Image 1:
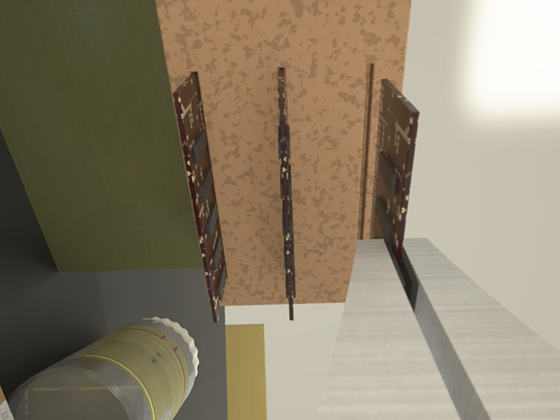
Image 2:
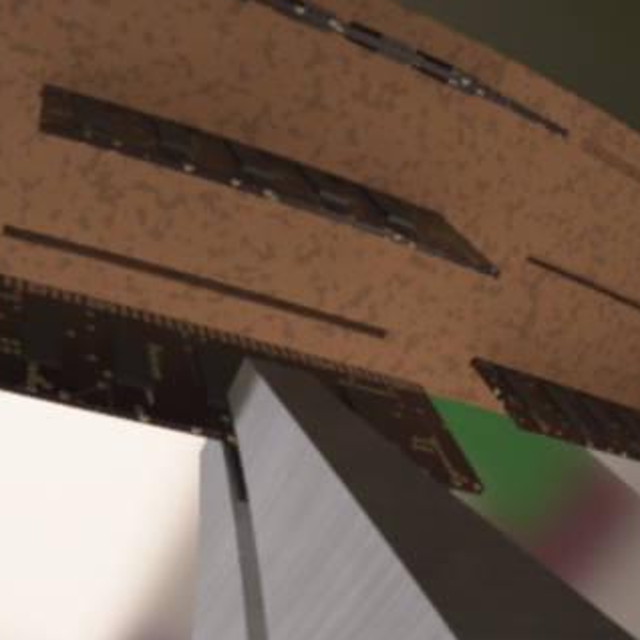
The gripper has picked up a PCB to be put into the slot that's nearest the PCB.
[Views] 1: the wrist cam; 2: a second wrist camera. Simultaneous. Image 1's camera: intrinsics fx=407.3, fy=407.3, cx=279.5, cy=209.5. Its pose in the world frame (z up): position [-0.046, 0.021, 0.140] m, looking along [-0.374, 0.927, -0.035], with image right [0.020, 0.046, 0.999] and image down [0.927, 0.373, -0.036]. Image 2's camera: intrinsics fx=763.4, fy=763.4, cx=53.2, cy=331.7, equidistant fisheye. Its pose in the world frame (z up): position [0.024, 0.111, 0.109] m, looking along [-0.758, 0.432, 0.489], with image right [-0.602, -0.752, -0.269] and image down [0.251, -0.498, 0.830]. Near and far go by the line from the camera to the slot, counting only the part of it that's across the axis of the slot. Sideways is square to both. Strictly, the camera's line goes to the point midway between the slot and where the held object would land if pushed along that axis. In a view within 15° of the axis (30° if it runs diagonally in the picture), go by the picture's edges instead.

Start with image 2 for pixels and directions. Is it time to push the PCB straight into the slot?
Yes. It's lined up and straight, so slide it straight in.
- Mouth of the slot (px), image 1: (363, 184)
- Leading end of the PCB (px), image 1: (373, 211)
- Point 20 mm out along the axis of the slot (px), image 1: (373, 212)
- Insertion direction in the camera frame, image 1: [0.01, -0.50, 0.86]
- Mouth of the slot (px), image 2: (210, 285)
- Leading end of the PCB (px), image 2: (228, 335)
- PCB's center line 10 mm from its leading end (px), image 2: (239, 366)
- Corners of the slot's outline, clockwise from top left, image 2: (11, 226), (383, 329), (378, 338), (8, 236)
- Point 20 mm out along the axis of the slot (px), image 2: (229, 336)
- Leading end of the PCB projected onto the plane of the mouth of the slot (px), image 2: (210, 285)
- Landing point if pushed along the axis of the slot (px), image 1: (363, 184)
